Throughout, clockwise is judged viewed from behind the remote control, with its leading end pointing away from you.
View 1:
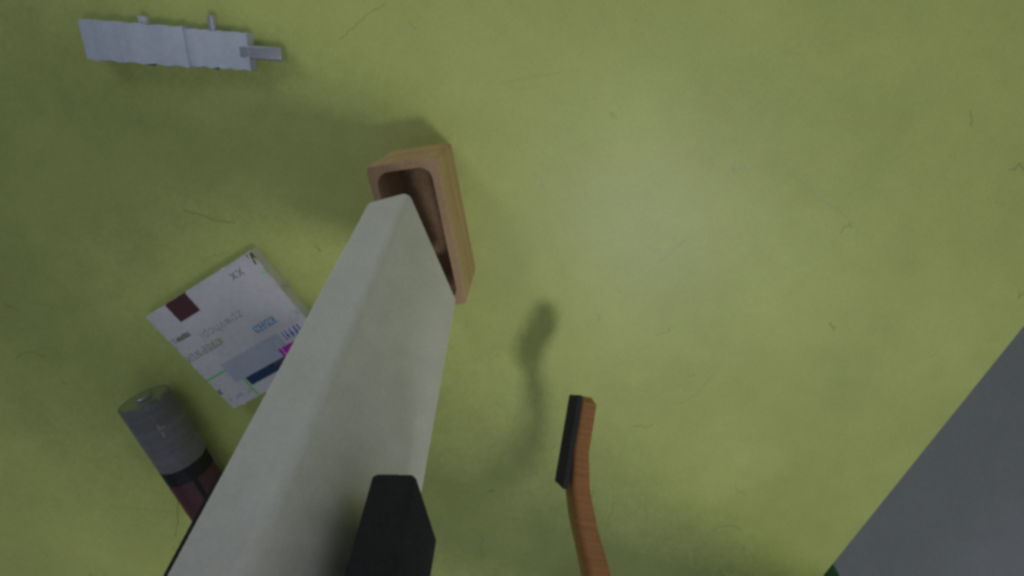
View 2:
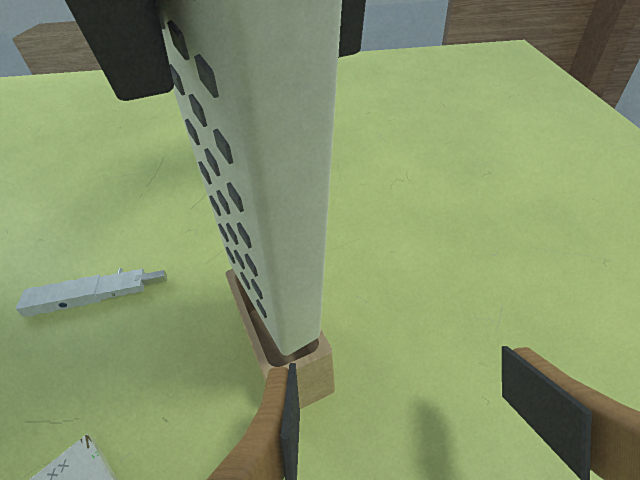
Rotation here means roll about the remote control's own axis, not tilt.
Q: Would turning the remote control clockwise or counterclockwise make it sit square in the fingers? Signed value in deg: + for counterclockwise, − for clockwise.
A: -13
